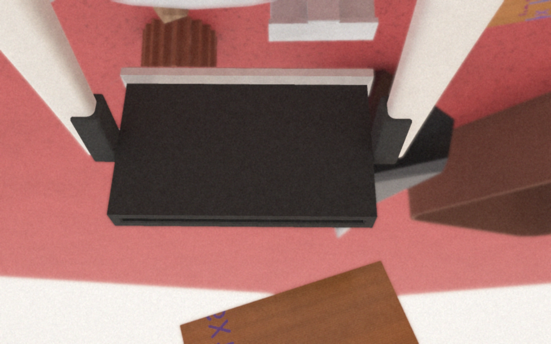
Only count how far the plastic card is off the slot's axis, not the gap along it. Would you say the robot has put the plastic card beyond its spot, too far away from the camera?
Yes

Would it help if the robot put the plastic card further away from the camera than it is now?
No

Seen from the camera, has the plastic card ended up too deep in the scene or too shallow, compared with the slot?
Too deep

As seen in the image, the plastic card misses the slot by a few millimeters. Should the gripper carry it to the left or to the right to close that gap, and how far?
To the left, 9.9 mm

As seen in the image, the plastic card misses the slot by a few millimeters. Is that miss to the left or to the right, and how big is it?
To the right, 9.9 mm

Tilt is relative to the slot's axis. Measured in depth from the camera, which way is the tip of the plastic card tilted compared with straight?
Away from the camera

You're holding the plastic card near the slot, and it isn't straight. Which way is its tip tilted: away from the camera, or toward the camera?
away

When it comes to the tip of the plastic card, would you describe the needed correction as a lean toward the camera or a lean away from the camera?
Toward

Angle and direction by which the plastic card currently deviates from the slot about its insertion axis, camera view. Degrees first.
1.7° counterclockwise

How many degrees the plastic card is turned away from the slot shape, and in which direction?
1.7° counterclockwise

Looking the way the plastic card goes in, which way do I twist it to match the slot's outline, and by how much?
Clockwise, 1.7°

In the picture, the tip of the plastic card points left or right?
left

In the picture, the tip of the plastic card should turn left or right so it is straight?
right
